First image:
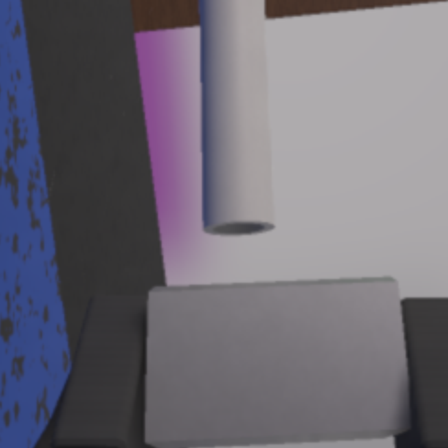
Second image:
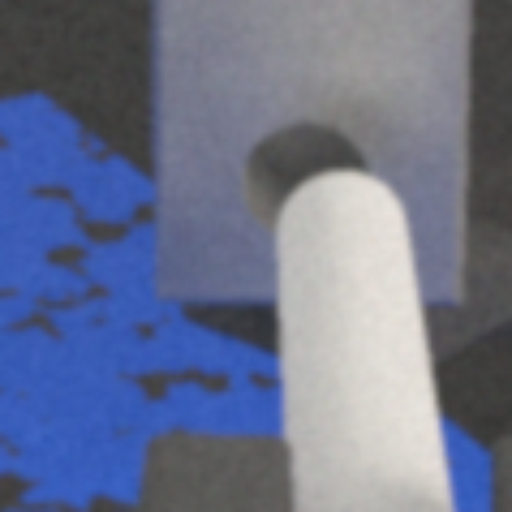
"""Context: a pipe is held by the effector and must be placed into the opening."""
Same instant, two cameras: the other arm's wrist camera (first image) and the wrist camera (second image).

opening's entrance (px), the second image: (305, 182)
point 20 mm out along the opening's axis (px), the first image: (236, 148)
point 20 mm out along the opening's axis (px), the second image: (301, 308)

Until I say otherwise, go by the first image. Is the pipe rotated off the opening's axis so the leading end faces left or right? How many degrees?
0 degrees

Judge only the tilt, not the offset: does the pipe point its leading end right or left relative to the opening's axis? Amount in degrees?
0 degrees
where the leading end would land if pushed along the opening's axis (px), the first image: (240, 296)
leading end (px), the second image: (341, 231)
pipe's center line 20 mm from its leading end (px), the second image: (356, 374)
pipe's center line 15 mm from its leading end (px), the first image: (235, 116)

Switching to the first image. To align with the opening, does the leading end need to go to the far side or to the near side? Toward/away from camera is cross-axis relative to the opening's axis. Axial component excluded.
far side

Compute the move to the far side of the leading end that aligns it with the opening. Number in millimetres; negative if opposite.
2.8
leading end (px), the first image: (238, 228)

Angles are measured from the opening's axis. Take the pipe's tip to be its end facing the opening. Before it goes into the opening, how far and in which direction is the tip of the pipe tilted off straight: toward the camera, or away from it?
3° away from the camera

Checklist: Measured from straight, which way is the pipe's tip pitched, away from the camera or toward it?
The tip is pitched 3° away from the camera.
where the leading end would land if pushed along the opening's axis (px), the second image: (341, 182)
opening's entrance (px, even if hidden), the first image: (240, 300)
